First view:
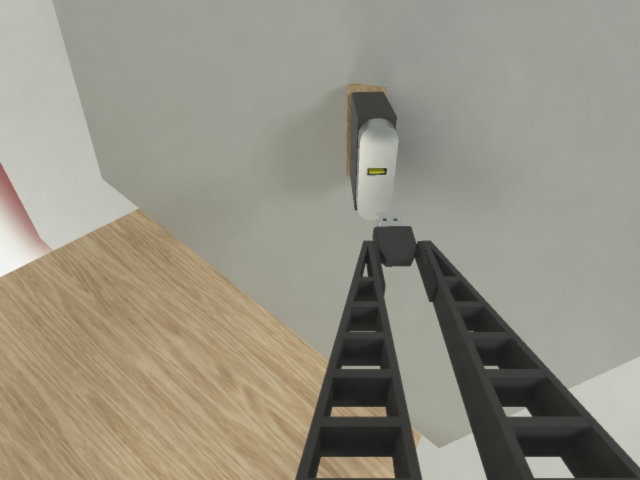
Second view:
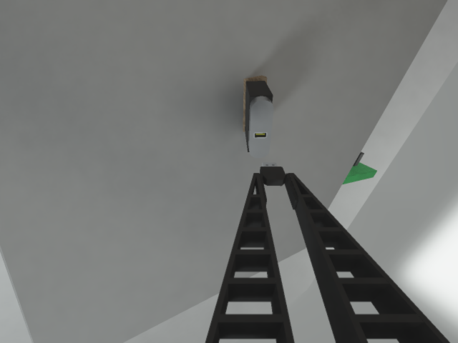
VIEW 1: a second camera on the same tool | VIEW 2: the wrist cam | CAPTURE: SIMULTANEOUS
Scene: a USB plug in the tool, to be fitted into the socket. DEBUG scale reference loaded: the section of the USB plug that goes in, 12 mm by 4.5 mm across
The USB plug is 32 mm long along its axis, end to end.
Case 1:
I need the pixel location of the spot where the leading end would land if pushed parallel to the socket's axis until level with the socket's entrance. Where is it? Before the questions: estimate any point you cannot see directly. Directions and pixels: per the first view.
[375, 169]
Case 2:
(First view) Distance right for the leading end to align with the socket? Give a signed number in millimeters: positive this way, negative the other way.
+1
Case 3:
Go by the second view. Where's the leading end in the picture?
[268, 164]
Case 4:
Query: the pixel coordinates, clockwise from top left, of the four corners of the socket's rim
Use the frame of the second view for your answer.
[254, 133], [266, 132], [265, 137], [254, 137]
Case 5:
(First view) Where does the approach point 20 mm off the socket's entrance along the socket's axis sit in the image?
[381, 186]
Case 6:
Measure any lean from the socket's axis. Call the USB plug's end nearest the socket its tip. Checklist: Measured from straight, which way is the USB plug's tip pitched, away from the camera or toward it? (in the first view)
The tip is pitched 10° toward the camera.
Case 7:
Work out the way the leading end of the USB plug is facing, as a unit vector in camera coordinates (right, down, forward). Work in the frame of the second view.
[0.03, -0.46, 0.88]
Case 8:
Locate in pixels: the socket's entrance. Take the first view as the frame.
[377, 171]
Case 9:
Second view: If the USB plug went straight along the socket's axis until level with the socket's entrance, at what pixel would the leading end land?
[261, 136]
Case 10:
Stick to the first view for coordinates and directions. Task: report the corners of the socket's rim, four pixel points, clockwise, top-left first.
[367, 168], [387, 167], [386, 174], [367, 175]
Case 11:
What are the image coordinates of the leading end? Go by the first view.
[387, 215]
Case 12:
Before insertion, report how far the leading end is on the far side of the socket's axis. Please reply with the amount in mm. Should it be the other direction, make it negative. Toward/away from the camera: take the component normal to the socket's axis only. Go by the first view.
-2
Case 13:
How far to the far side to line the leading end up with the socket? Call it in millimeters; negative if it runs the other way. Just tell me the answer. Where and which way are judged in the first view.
+2
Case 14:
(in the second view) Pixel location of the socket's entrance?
[260, 135]
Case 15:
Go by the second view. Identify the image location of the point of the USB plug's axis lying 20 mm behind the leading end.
[272, 175]
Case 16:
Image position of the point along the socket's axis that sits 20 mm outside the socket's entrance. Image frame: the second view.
[262, 144]
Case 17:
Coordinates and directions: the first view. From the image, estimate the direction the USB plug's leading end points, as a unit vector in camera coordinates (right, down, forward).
[-0.03, -0.72, 0.69]
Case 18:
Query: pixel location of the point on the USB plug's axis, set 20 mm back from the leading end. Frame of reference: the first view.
[394, 243]
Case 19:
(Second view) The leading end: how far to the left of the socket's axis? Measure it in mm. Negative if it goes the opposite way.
-1
